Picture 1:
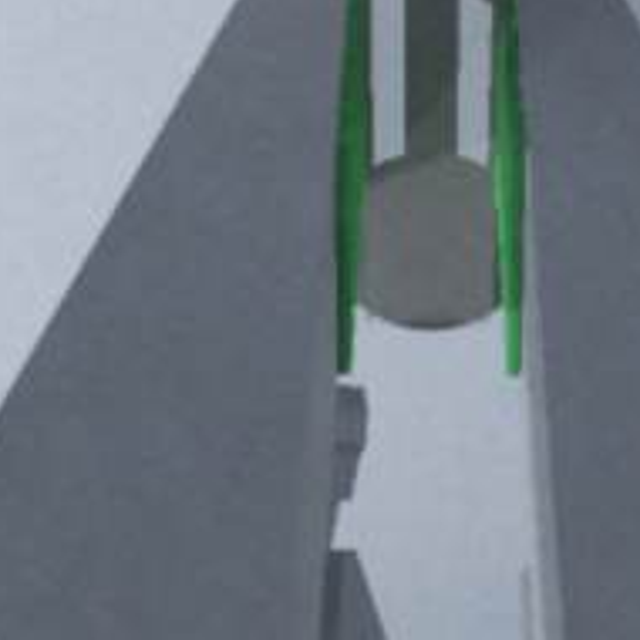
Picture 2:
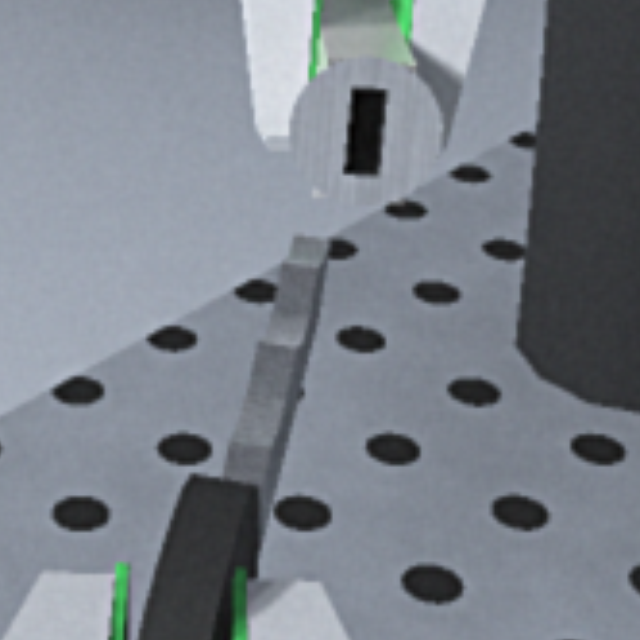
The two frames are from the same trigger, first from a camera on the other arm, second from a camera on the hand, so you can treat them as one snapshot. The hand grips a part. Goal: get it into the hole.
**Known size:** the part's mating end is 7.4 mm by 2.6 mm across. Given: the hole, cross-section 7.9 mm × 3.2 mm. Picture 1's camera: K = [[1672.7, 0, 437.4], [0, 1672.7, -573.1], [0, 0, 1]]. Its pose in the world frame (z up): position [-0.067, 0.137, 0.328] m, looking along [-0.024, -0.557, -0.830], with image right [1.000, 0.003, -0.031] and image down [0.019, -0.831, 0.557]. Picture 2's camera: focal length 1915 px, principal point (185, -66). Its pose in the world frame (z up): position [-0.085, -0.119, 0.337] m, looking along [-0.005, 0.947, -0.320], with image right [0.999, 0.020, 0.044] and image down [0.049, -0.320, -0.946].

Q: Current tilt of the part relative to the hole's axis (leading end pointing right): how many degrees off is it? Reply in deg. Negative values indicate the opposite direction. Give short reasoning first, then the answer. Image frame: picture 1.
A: Leading end at (349, 425)
10 mm back along its center line: (329, 471)
If it were straight, that would be at (351, 511)
The difference has a component of 22.4 px left
At about 13.31 px/mm, that's 22.4 / 13.31 = 1.7 mm
Its back end leans asin(1.7 / 10) = 10° that way, so its leading end points right
=> 10
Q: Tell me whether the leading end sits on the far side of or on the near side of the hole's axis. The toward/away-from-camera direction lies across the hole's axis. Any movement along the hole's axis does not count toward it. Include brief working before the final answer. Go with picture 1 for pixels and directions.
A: Picture 1: leading end at (349, 425), hole at (430, 236)
Picture 2: leading end at (311, 249), hole at (365, 131)
Let g be the gap along the axis, d the offset away from picture 1's camera, and s the offset to the right in picture 1
s ≈ -5.6 mm
In picture 1 it looks 12.3 mm out along the axis: 0.63 g - 0.78 d - 0.03 s = 12.3
In picture 2 it looks 7.3 mm out along the axis: 0.29 g + 0.88 d + 0.37 s = 7.3
Solving: g = 23.0 mm, d = 3.1 mm
=> far side
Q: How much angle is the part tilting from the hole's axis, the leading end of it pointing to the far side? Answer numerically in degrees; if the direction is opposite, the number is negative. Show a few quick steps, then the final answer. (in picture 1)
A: Leading end at (349, 425)
10 mm back along its center line: (329, 471)
If it were straight, that would be at (351, 511)
The difference has a component of 37.1 px to the far side
At about 13.33 px/mm, that's 37.1 / 13.33 = 2.8 mm
Its back end leans asin(2.8 / 10) = 16° that way, so its leading end points to the near side
=> -16
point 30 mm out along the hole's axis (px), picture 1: (427, 525)
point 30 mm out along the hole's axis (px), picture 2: (398, 249)
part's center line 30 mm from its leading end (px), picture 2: (236, 526)
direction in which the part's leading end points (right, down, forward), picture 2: [0.21, -0.42, 0.88]
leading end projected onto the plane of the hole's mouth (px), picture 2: (297, 158)
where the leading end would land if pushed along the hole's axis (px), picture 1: (344, 198)
